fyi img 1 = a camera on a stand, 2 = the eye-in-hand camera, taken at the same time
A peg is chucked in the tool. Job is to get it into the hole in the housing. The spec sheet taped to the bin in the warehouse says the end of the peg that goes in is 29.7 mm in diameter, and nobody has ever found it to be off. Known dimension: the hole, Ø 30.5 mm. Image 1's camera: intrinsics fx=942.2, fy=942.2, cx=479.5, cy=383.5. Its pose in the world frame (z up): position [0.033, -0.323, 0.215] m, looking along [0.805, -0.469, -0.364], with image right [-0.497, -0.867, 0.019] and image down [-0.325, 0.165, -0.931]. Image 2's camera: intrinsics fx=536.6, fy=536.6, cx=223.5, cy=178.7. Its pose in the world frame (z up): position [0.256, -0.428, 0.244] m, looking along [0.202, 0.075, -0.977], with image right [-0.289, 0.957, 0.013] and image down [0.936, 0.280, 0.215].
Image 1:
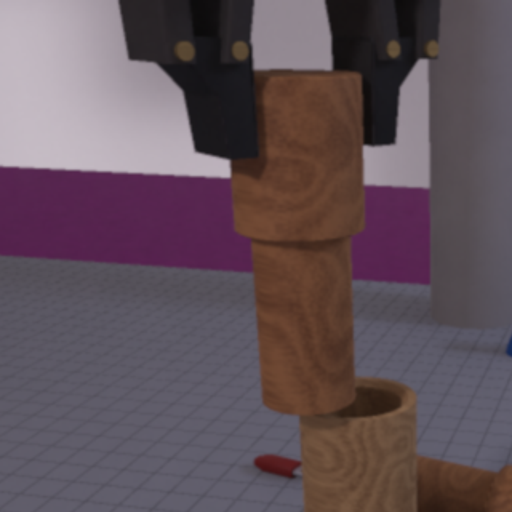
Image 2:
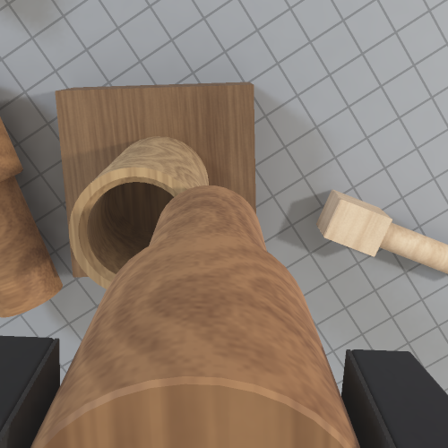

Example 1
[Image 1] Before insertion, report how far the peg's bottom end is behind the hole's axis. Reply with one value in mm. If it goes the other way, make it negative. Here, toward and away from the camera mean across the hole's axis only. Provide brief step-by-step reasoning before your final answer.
Image 1: tip at (309, 397), hole at (357, 397)
Image 2: tip at (208, 236), hole at (137, 234)
Let g be the gap along the axis, d the offset away from image 1's camera, and s the offset to the right in image 1
s ≈ -15.8 mm
In image 1 it looks 0.7 mm out along the axis: 0.93 g + 0.38 d + 0.01 s = 0.7
In image 2 it looks -7.3 mm out along the axis: 0.34 g + 0.92 d - 0.2 s = -7.3
Solving: g = 6.6 mm, d = -13.8 mm
=> -13.8
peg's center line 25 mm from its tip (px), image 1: (305, 322)
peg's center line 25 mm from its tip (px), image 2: (207, 270)
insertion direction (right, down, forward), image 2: [-0.01, -0.21, 0.98]
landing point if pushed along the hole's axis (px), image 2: (208, 229)
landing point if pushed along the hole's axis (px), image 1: (310, 415)
